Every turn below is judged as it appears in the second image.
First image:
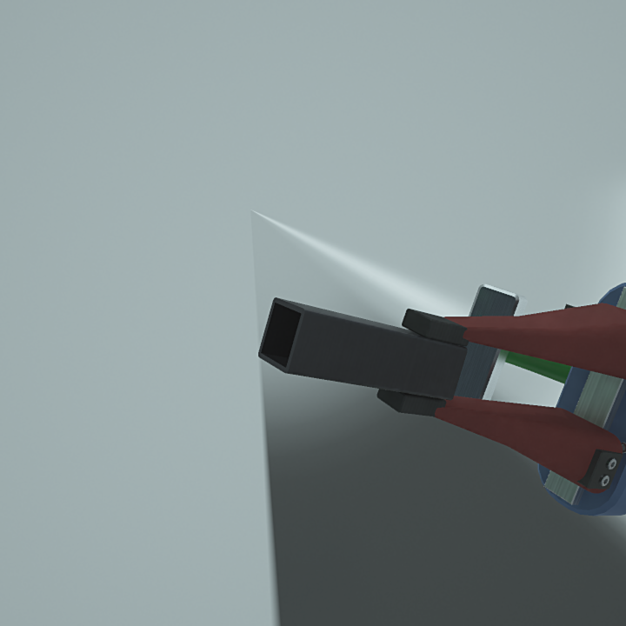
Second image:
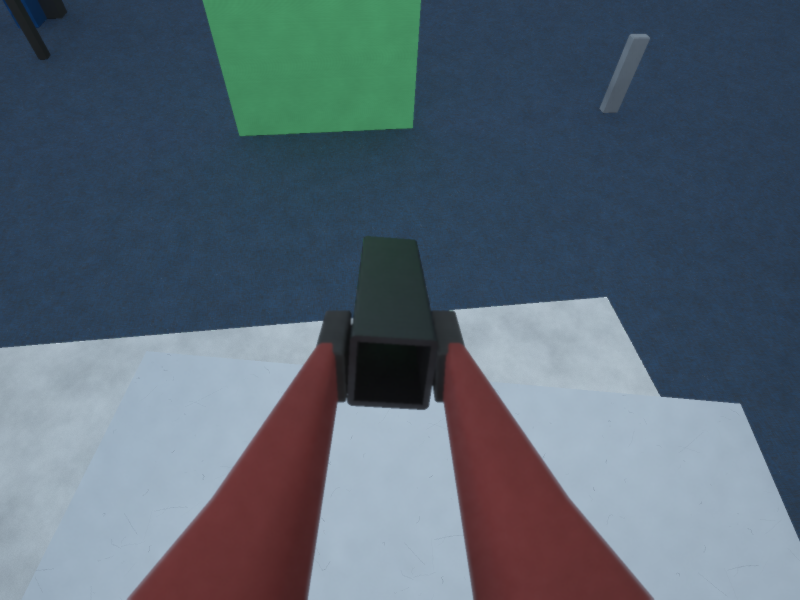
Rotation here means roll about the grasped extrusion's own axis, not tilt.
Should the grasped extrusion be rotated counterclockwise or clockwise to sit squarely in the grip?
Counterclockwise
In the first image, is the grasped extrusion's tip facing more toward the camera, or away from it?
Toward
